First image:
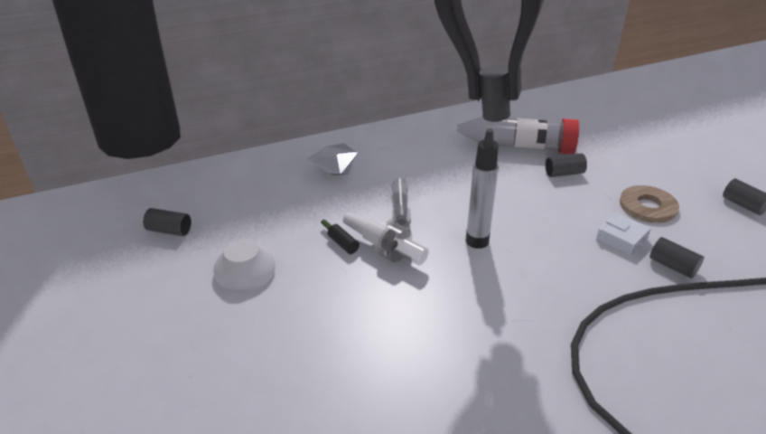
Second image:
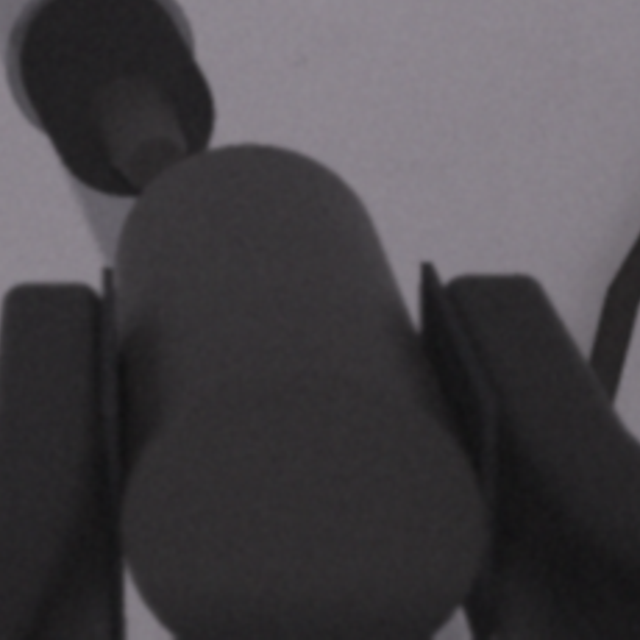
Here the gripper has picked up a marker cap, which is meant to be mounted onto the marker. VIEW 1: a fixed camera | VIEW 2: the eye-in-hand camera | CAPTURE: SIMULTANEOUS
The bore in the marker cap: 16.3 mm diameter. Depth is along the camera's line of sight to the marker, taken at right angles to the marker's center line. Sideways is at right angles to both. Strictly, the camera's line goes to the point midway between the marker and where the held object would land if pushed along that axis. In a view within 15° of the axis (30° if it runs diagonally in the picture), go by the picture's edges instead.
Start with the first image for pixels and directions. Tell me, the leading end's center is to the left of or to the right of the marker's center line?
Right
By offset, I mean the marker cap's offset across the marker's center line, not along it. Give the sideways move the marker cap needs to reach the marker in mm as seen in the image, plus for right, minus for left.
-3 mm
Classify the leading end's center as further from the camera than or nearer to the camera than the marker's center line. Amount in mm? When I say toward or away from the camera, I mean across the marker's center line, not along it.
Nearer, 3 mm
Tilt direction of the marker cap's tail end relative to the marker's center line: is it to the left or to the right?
Left
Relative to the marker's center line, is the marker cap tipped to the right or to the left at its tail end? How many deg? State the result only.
Left, 9 degrees
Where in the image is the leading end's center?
(496, 115)
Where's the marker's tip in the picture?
(489, 130)
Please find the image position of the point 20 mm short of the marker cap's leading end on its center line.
(494, 87)
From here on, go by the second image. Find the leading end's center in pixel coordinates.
(246, 265)
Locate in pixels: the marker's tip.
(158, 166)
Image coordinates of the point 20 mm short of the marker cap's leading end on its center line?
(277, 417)
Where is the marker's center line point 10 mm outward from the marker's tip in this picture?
(185, 215)
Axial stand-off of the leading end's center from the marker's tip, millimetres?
13 mm
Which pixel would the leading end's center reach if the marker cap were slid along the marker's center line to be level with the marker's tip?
(205, 196)
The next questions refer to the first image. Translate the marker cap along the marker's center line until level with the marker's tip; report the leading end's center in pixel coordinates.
(494, 132)
